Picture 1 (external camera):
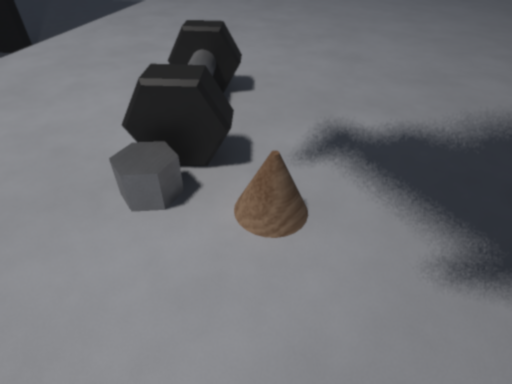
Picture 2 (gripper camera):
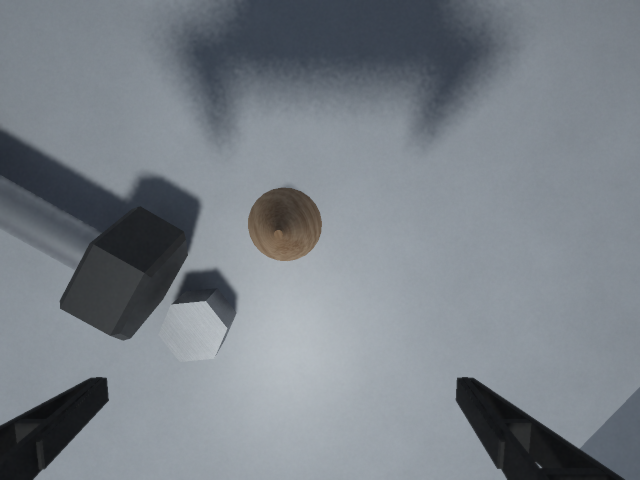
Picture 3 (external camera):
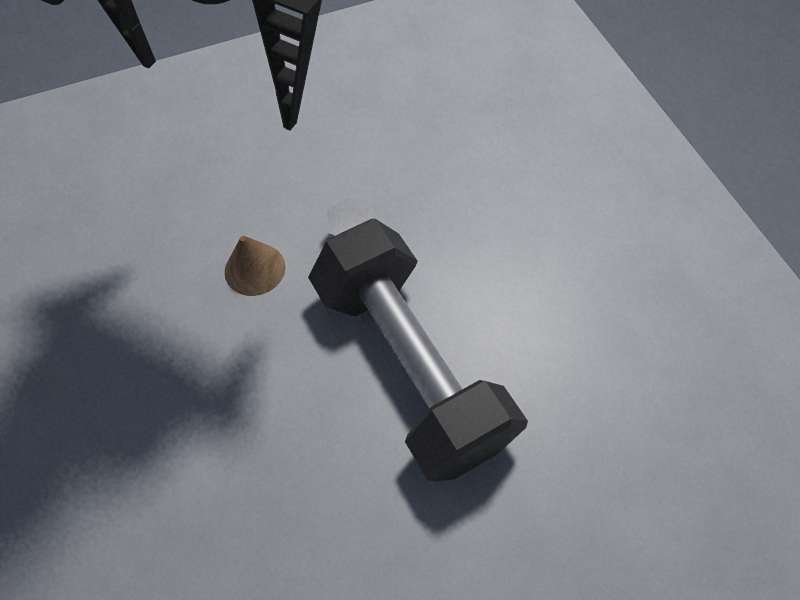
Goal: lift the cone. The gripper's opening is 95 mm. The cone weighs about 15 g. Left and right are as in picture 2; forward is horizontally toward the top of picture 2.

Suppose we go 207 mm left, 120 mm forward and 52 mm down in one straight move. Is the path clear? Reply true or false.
true
